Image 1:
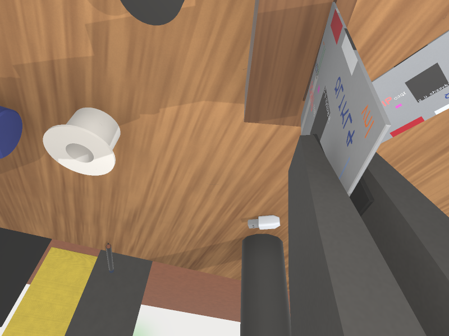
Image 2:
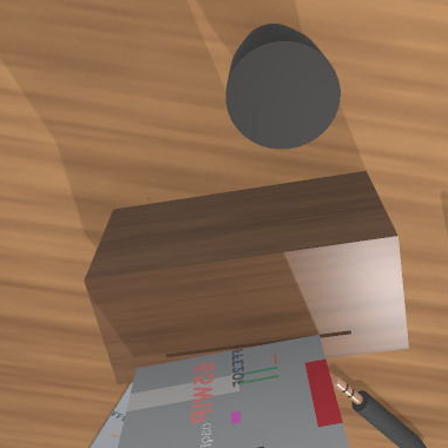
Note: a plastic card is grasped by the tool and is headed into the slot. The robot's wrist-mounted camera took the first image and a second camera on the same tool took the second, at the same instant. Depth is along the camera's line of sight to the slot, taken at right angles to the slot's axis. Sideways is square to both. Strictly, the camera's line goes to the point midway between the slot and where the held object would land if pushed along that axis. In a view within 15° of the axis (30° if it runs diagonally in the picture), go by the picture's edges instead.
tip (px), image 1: (315, 68)
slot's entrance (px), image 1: (320, 48)
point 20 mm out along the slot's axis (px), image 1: (329, 69)
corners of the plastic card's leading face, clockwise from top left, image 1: (331, 5), (333, 6), (303, 115), (301, 115)
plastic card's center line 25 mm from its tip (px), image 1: (318, 94)
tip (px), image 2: (227, 352)
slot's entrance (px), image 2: (257, 344)
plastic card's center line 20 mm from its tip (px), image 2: (227, 405)
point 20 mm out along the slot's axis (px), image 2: (260, 404)
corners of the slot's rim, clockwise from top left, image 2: (168, 353), (347, 330), (348, 334), (169, 357)
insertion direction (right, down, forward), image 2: [0.02, -0.33, 0.94]
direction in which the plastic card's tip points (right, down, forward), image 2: [0.00, -0.20, 0.98]
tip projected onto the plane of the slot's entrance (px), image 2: (227, 348)
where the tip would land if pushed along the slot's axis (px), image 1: (314, 67)
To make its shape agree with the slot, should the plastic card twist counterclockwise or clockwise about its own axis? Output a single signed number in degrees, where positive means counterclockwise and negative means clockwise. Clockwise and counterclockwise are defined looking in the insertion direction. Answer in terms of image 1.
-2
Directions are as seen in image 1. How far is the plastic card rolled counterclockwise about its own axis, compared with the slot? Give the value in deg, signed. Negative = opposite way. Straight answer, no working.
2
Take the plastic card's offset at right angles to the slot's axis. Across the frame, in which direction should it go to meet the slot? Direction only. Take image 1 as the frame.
right
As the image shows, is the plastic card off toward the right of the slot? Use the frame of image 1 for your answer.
No
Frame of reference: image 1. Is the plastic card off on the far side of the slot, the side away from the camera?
Yes
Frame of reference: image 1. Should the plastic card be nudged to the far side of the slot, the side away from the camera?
No
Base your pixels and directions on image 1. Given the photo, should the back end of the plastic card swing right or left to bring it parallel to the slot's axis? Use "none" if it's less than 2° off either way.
right
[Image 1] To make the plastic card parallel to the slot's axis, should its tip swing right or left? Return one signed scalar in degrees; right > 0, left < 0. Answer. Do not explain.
-4
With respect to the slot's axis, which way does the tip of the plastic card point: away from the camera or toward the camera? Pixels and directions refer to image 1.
away
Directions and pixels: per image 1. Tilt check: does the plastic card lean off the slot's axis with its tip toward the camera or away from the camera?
away
